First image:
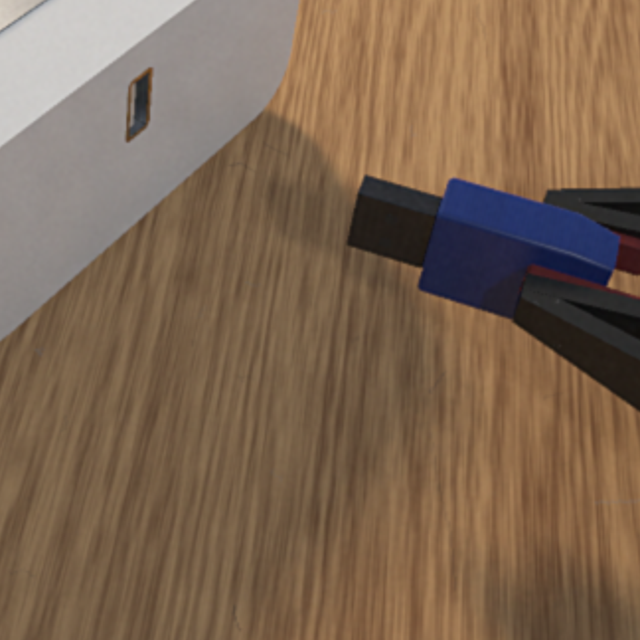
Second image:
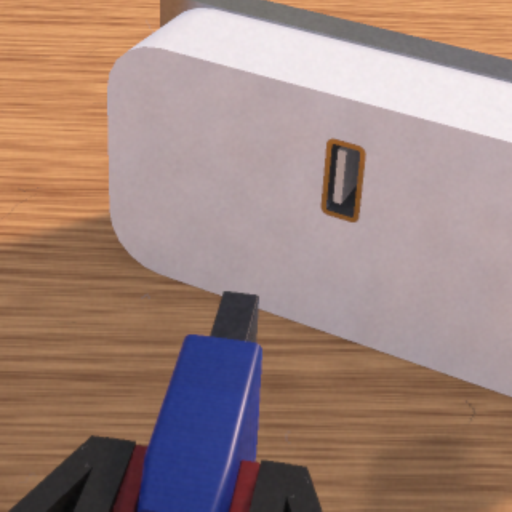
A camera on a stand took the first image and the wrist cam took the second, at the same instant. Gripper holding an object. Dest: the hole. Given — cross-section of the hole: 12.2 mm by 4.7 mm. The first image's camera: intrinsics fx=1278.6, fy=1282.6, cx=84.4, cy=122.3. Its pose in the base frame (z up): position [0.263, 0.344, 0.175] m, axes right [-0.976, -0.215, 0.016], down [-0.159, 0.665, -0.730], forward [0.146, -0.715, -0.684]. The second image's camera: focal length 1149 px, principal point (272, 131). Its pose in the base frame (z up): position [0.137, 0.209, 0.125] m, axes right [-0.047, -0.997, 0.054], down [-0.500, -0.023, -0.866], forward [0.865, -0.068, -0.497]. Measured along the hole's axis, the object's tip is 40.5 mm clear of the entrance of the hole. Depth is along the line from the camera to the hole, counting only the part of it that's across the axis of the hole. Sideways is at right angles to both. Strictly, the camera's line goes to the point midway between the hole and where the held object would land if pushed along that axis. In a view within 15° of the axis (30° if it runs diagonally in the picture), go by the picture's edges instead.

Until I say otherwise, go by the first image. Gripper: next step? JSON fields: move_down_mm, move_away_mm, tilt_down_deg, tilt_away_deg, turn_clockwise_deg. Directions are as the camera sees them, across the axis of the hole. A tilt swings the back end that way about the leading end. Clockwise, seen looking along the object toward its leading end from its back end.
{"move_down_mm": 2.7, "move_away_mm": -1.1, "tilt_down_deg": 13, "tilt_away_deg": -11, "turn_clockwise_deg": 1}
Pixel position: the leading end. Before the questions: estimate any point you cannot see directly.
(355, 210)
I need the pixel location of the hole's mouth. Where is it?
(139, 105)
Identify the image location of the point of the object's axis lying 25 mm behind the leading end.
(519, 260)
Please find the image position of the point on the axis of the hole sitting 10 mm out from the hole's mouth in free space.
(186, 132)
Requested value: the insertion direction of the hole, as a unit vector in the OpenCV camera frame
[-0.76, -0.46, 0.47]
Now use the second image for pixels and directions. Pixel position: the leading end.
(239, 330)
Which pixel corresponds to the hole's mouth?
(343, 181)
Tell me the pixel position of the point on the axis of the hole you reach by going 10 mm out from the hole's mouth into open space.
(317, 212)
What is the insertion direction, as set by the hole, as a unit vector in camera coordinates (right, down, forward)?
[0.43, -0.43, 0.79]
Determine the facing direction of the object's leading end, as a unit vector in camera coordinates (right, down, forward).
[0.15, -0.48, 0.87]
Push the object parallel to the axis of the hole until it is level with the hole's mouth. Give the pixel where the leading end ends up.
(360, 180)
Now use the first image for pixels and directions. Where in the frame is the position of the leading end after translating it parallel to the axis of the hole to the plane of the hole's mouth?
(149, 92)
